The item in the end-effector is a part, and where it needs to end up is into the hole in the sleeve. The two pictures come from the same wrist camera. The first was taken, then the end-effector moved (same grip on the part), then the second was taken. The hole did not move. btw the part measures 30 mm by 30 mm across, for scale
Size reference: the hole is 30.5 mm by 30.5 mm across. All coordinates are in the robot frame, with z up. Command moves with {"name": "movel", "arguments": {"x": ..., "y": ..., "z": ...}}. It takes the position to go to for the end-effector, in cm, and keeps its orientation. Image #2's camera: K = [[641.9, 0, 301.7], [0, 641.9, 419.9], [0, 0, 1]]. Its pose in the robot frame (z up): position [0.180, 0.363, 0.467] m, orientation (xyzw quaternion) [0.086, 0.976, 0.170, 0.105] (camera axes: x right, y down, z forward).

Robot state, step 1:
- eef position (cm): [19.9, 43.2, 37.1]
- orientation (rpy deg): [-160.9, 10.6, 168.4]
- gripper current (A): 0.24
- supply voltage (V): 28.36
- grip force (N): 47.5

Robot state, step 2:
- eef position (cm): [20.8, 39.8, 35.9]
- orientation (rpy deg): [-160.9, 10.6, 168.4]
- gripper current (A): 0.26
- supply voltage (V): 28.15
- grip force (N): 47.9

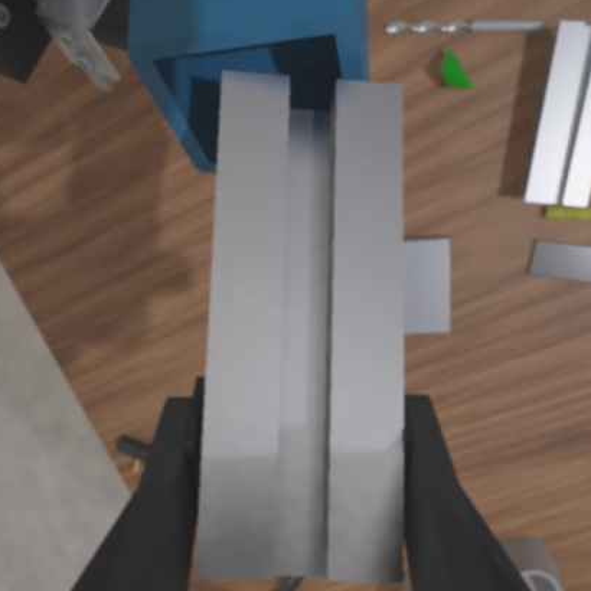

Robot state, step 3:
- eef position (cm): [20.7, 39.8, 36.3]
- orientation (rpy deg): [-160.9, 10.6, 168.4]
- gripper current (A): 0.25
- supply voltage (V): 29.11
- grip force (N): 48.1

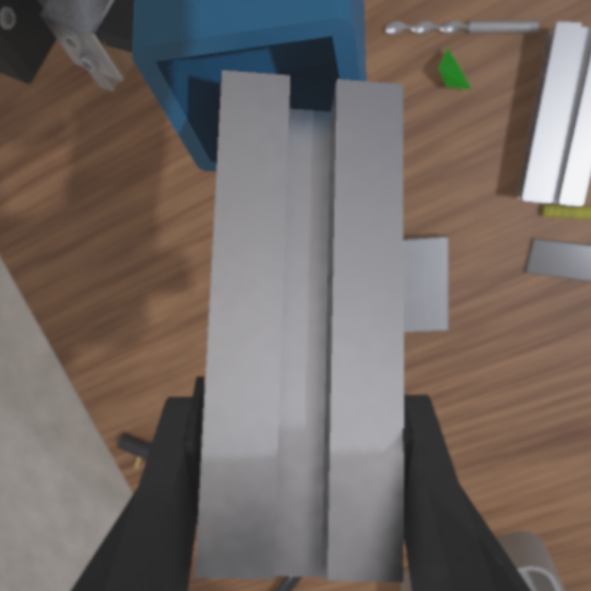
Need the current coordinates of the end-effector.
[20.7, 39.8, 36.3]

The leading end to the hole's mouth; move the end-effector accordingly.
{"name": "movel", "arguments": {"x": 21.4, "y": 39.2, "z": 36.2}}

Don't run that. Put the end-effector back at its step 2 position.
{"name": "movel", "arguments": {"x": 20.8, "y": 39.8, "z": 35.9}}
